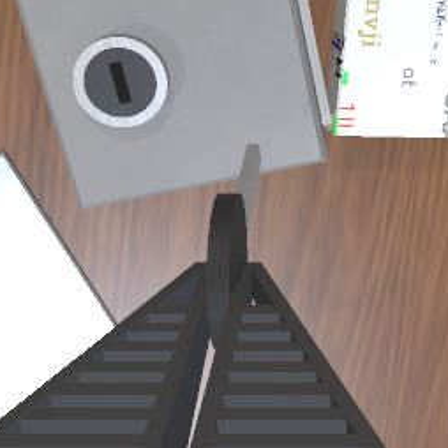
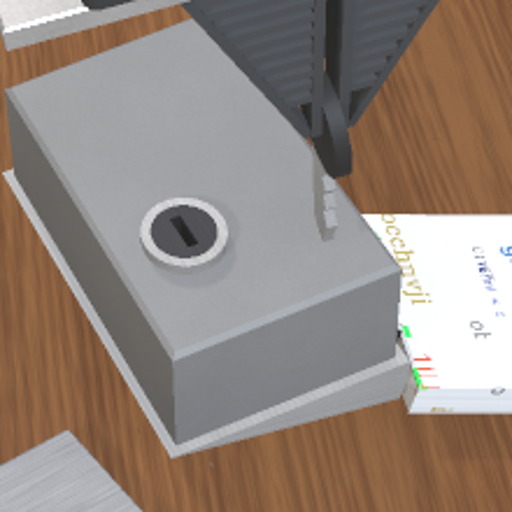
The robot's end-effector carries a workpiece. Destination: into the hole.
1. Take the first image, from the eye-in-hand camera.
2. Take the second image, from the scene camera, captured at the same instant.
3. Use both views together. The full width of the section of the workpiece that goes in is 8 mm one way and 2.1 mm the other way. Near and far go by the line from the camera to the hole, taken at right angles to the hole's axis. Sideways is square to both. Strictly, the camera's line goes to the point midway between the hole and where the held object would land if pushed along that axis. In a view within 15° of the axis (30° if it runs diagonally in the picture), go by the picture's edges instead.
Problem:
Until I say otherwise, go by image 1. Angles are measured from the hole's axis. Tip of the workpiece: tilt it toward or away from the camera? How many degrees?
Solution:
Away, 5°
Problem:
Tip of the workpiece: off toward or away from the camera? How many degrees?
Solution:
Toward, 5°
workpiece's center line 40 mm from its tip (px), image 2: (323, 125)
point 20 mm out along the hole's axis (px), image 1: (100, 111)
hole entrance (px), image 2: (184, 231)
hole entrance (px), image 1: (120, 82)
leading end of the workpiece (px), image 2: (326, 235)
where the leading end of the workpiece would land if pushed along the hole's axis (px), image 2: (325, 254)
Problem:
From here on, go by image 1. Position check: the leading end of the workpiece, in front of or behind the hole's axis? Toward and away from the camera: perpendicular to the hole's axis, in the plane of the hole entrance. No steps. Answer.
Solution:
behind
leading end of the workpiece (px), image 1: (255, 156)
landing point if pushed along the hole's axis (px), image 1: (256, 146)
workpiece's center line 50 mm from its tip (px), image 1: (222, 297)
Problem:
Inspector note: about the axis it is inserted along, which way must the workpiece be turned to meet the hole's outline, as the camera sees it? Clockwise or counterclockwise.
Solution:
counterclockwise
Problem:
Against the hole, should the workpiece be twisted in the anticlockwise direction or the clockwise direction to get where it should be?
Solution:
anticlockwise
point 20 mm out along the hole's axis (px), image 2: (182, 172)
